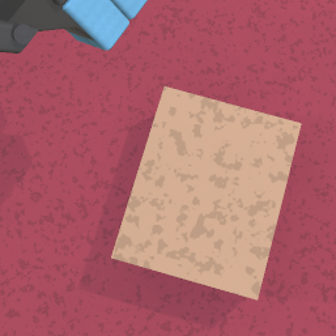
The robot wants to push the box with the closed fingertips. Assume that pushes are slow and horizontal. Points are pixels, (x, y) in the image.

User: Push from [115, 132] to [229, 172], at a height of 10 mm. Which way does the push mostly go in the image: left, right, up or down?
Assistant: right

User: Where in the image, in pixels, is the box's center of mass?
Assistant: [208, 193]

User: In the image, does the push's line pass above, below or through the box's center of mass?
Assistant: Above it

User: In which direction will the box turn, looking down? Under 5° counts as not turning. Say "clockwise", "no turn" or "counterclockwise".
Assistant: clockwise
